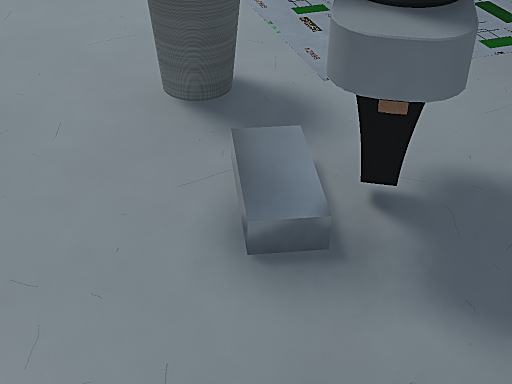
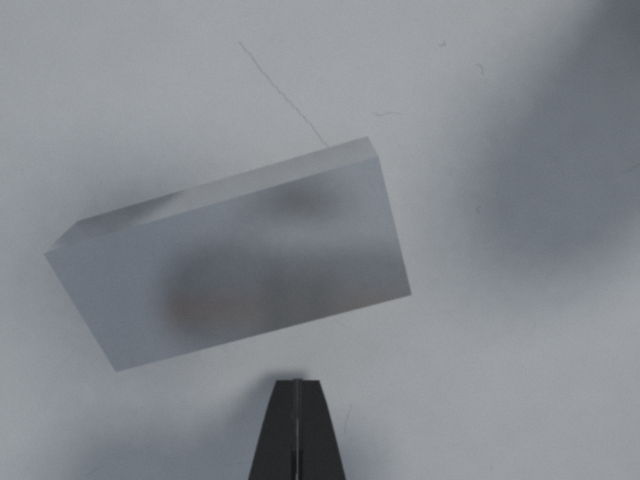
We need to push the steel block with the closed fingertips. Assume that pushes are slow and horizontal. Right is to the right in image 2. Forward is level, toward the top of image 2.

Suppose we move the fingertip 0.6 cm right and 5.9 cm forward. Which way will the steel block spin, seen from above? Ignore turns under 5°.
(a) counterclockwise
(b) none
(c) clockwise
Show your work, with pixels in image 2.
The push goes from (297, 400) to (317, 227).
In image 2, it goes mostly up.
The center of mass is at (238, 256).
The push's line passes right of the center of mass.
Pushing up, right of the center of mass, turns it counterclockwise.
Answer: a
